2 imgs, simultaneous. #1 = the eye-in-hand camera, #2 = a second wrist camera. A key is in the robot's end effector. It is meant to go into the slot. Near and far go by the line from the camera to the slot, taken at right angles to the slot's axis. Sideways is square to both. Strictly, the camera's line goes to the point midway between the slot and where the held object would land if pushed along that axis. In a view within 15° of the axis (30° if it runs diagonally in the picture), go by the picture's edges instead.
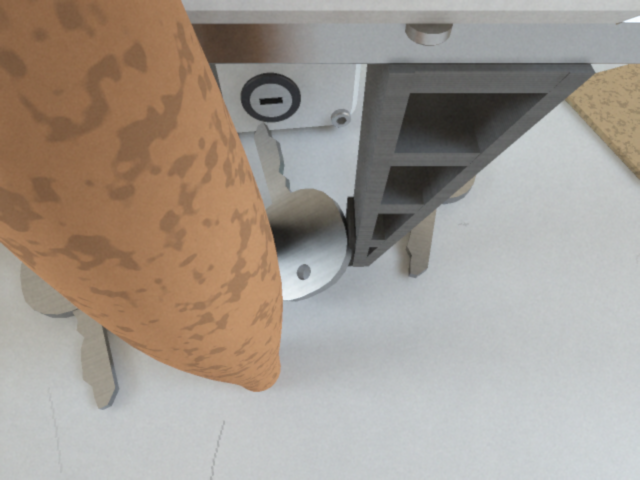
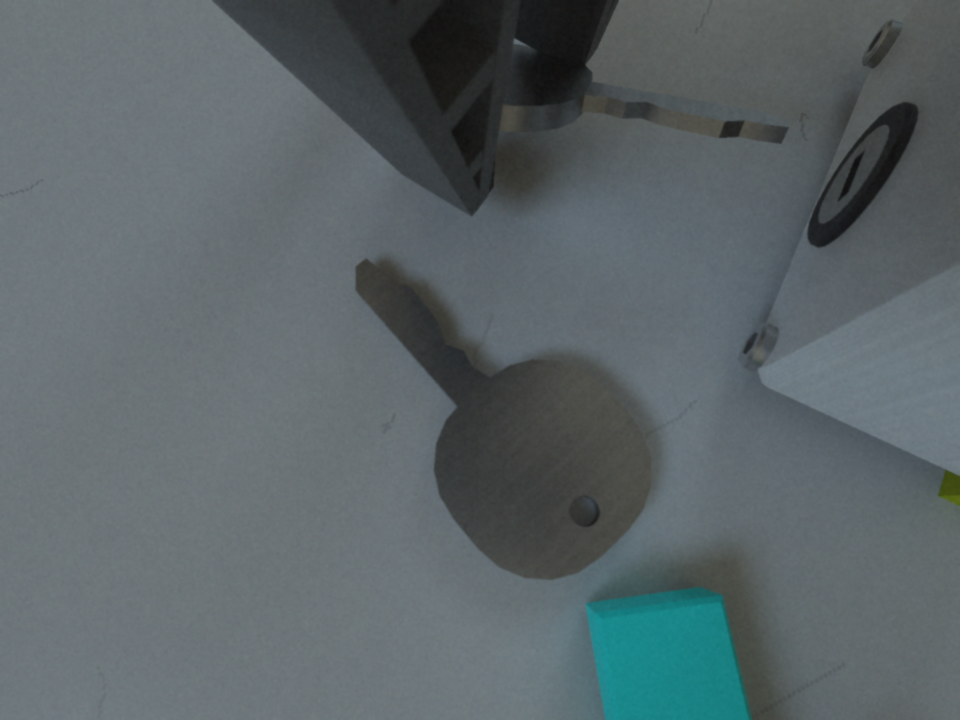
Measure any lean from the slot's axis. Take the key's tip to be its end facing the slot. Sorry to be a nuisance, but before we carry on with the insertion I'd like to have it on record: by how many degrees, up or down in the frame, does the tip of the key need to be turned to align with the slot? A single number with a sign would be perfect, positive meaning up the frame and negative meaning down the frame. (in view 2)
-10°
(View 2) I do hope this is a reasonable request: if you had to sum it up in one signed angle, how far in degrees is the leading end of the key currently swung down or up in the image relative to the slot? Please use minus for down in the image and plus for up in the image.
+10°
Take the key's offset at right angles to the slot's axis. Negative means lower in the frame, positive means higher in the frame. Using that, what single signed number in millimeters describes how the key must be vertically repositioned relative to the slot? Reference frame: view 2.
-1.8 mm
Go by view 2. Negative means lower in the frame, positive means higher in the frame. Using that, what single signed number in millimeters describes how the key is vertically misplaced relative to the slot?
+1.8 mm
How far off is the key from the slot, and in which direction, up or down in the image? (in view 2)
1.8 mm up
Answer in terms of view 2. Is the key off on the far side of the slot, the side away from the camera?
Yes
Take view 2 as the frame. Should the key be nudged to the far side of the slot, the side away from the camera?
No
